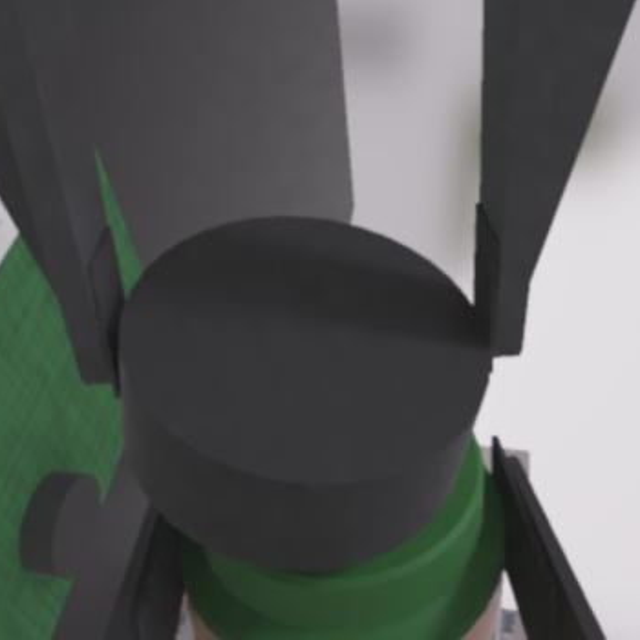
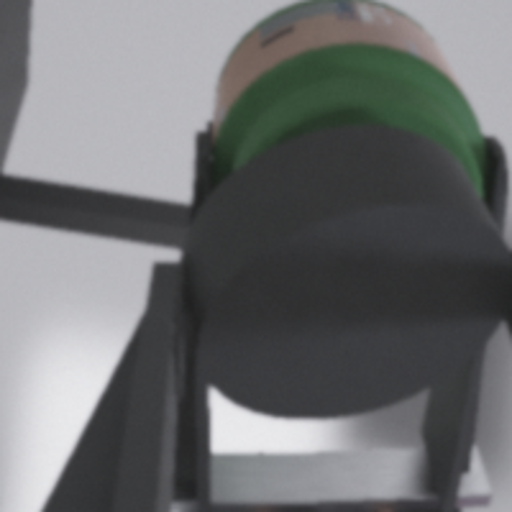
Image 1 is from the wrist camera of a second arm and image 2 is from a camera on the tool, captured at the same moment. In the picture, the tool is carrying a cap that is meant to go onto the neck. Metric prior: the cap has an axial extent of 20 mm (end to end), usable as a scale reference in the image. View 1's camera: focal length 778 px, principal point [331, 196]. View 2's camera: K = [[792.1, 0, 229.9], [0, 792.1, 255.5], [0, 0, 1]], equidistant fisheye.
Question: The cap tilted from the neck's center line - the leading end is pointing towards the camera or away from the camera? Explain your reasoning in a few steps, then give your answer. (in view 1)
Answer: If it were straight, the cap would be seen about 48° from end-on
It's seen about 41° from end-on
Its tail end leans 48 - 41 = 7° towards the camera, so its leading end points away from the camera
Answer: away

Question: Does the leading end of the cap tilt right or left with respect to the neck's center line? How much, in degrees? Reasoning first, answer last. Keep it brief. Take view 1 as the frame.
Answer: Leading end at [296, 410]
20 mm back along its center line: [308, 325]
If it were straight, that would be at [287, 315]
The difference has a component of 21.1 px right
At about 6.29 px/mm, that's 21.1 / 6.29 = 3.4 mm
Its tail end leans asin(3.4 / 20) = 10° that way, so its leading end points left
Answer: left, 10°

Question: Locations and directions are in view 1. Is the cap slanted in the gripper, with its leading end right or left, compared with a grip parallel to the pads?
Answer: left

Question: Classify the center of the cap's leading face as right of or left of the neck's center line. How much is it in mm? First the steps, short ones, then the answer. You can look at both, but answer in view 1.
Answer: Leading end at [296, 410], neck at [336, 454]
Gap along the axis ≈ 10.7 mm
Pushed straight on, it lands at [300, 456]
Its miss has a component of 36.7 px left
Scale that way ≈ 5.61 px/mm
Offset = 36.7 / 5.61 = 6.5 mm
Answer: left, 6.5 mm
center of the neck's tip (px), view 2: [359, 215]
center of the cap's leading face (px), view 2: [333, 247]
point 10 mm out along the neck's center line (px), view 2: [366, 245]
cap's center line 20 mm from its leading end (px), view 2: [362, 327]
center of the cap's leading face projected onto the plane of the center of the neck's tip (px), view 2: [327, 214]

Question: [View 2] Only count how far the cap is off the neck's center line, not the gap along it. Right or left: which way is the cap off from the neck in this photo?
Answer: It's off to the left.

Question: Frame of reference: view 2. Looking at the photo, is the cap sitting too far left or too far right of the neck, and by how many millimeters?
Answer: Too far left, 6.3 mm
